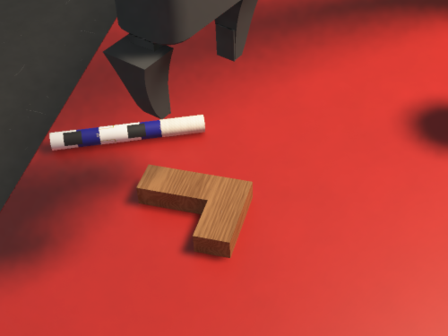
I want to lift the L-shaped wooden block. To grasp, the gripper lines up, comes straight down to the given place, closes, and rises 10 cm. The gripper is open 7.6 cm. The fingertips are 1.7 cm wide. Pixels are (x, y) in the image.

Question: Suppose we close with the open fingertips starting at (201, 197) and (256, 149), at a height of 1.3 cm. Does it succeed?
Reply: No.
